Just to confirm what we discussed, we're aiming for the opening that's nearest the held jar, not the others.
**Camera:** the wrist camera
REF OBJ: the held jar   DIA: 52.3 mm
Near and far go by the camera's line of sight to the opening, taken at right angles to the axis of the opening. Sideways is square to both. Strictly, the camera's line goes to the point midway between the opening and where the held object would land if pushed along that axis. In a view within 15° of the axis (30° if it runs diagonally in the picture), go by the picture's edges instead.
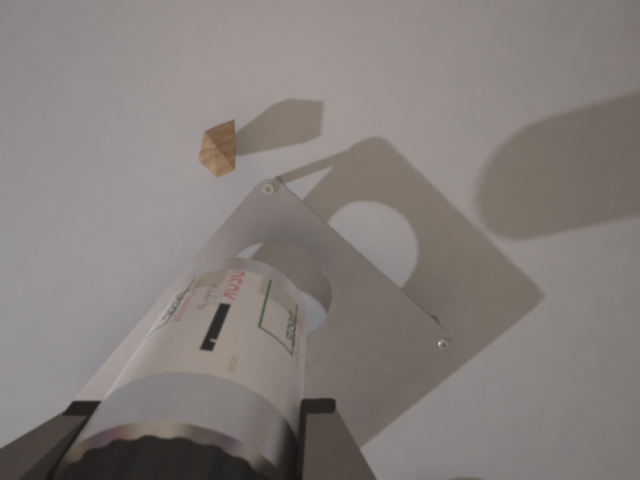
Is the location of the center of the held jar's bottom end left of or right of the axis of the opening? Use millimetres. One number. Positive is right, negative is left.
-10.0
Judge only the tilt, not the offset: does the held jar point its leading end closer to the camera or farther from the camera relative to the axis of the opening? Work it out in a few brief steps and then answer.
If it were straight, the held jar would be seen about 32° from end-on
It's seen about 35° from end-on
Its tail end leans 35 - 32 = 3° farther from the camera, so its leading end points closer to the camera
So: closer
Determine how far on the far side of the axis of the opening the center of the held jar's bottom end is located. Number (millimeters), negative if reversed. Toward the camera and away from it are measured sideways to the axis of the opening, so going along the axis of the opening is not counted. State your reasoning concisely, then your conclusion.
Leading end at (241, 314), opening at (276, 295)
Gap along the axis ≈ 36.8 mm
Pushed straight in, it lands at (261, 279)
Its miss has a component of 8.2 px closer to the camera
Scale that way ≈ 1.85 px/mm
Offset = 8.2 / 1.85 = 4.4 mm
So: -4.4
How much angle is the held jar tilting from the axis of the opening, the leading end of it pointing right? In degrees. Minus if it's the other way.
-6
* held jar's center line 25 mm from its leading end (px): (227, 355)
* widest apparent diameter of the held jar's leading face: 122 px
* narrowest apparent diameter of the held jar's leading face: 101 px
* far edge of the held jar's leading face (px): (221, 359)
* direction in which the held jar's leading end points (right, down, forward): [0.00, -0.38, 0.93]
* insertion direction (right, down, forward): [0.07, -0.29, 0.95]
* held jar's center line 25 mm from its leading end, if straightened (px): (222, 350)
